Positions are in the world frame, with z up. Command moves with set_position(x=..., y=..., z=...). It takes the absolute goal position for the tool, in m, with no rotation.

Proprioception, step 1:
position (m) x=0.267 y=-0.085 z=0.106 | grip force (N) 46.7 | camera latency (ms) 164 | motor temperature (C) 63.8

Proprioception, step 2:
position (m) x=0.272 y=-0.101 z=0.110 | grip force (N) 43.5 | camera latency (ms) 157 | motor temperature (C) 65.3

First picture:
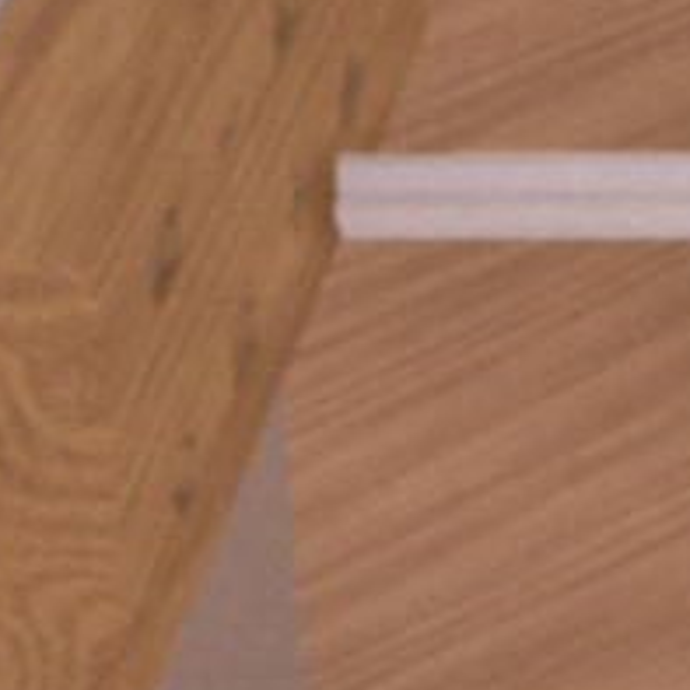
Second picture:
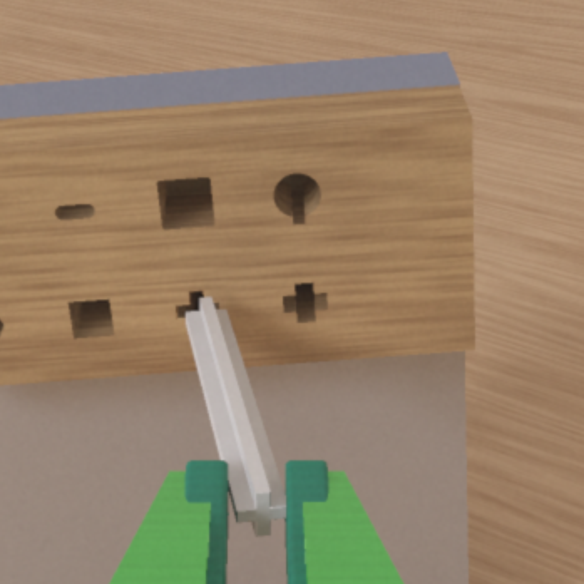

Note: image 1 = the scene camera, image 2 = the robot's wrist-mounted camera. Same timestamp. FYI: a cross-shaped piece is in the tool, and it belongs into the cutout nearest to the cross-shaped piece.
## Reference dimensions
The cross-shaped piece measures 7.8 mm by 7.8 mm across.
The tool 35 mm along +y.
set_position(x=0.272, y=-0.066, z=0.110)
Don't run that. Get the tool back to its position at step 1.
set_position(x=0.267, y=-0.085, z=0.106)
